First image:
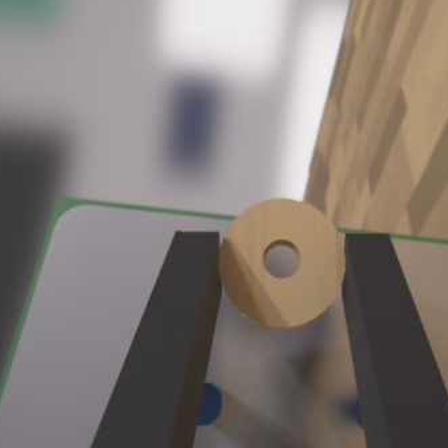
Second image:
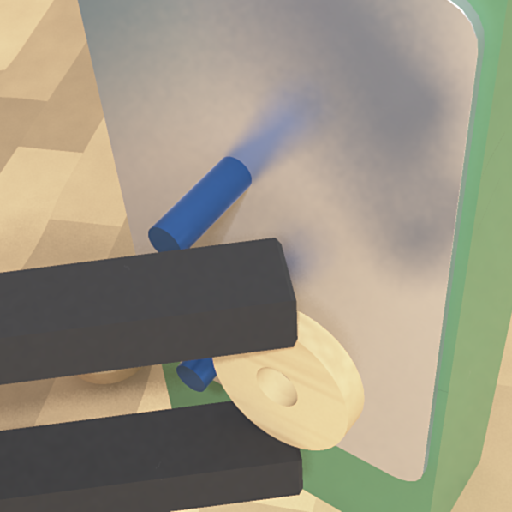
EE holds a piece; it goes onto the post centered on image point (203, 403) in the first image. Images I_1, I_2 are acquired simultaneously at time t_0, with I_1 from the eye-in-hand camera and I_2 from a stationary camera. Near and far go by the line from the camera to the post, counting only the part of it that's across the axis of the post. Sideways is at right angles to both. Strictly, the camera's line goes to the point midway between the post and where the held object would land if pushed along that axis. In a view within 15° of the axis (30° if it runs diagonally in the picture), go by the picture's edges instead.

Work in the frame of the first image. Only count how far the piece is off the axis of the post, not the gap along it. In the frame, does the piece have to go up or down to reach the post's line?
It has to go down in the frame.

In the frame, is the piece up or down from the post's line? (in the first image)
It's up from the line in the frame.

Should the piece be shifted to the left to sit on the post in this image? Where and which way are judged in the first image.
Yes

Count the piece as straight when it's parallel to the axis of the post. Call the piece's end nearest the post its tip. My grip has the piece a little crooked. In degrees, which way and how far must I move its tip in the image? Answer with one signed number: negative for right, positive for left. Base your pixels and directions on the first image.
7°

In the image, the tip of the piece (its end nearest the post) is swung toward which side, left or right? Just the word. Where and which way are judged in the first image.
right

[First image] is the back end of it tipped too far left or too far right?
left
